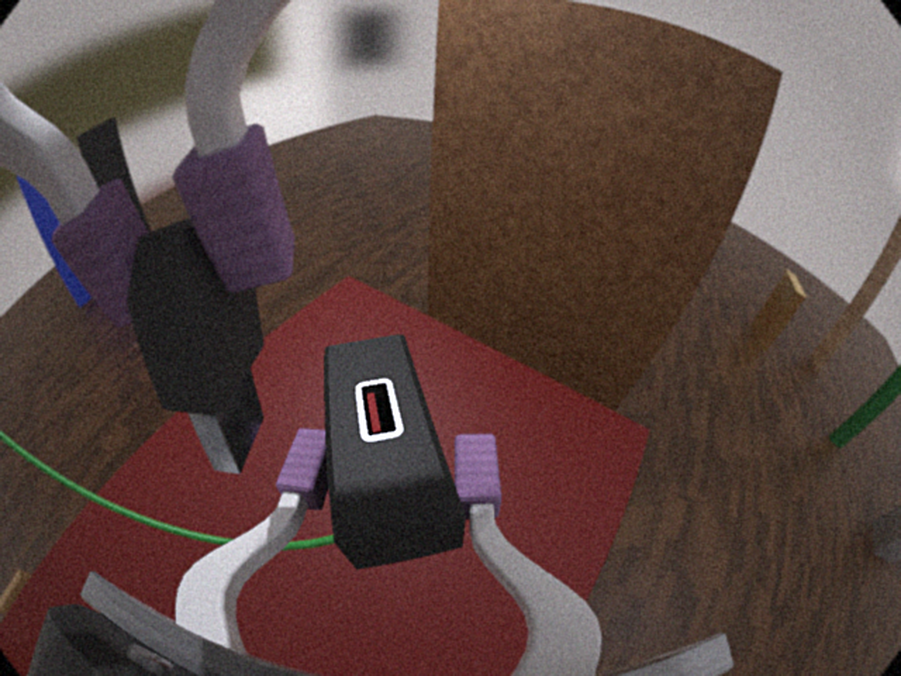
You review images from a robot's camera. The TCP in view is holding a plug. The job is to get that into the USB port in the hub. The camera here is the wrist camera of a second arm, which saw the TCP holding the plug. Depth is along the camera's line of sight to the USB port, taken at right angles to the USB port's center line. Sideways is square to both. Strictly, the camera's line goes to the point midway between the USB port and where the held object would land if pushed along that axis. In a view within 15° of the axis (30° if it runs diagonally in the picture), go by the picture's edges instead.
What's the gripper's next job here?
Swing the plug's back end 8° left and 4° towards the camera, pivoting on its tip. Roll it 10° counterclockwise, as seen from its back end. Move the plug 23.6 mm right and 3.6 mm away from the camera. Then guide it straight in.

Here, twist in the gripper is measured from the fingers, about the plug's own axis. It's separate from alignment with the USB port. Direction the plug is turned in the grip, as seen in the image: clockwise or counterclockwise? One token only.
clockwise

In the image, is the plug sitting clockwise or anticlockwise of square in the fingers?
clockwise

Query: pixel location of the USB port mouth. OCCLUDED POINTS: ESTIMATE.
(377, 407)

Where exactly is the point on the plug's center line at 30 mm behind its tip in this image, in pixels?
(188, 234)

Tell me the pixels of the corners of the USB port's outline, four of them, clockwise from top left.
(360, 386), (386, 381), (397, 431), (367, 437)

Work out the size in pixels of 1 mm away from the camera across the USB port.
4.2

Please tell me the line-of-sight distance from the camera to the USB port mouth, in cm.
6.2 cm

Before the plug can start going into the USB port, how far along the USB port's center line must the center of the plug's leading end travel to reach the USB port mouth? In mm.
8.0 mm

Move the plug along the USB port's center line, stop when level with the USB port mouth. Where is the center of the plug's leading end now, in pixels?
(260, 472)

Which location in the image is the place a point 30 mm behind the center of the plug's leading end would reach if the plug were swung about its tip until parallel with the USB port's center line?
(149, 249)
